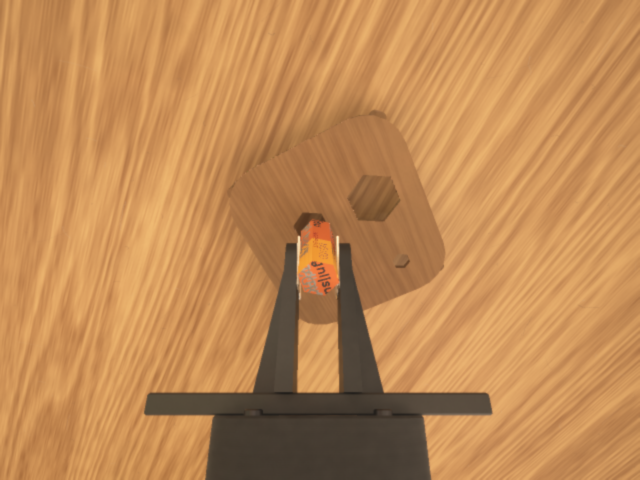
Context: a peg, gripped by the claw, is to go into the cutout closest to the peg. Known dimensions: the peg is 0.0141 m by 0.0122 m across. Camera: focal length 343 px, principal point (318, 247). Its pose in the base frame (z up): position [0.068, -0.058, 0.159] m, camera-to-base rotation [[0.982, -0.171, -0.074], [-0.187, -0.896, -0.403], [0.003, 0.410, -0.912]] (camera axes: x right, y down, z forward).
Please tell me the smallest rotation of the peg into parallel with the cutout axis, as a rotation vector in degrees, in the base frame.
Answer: [-2, 0, 0]

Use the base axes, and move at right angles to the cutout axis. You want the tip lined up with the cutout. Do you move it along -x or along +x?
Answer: -x

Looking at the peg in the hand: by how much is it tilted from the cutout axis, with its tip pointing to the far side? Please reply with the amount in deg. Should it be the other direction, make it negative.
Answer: -2

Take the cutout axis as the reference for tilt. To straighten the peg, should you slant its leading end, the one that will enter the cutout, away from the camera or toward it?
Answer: away

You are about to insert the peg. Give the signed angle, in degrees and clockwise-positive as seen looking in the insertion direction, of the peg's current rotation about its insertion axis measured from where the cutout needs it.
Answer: +9°

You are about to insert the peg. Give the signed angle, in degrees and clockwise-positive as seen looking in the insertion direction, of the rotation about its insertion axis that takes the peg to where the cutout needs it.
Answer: -9°

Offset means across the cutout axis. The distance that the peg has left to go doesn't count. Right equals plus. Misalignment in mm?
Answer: 3 mm

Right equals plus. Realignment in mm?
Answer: -3 mm

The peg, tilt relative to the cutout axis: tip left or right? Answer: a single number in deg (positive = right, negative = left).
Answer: 0

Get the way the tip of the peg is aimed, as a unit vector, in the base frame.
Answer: [0.00, 0.04, -1.00]

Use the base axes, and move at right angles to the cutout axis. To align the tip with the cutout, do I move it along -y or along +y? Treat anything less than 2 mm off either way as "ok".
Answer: ok
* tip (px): (317, 234)
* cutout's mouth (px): (311, 228)
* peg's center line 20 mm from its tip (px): (318, 256)
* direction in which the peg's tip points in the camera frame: [-0.01, -0.45, 0.90]
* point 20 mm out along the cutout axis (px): (310, 246)
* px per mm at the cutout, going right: 2.3
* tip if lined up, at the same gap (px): (310, 234)
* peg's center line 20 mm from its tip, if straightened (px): (317, 254)
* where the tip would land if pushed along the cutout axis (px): (317, 228)
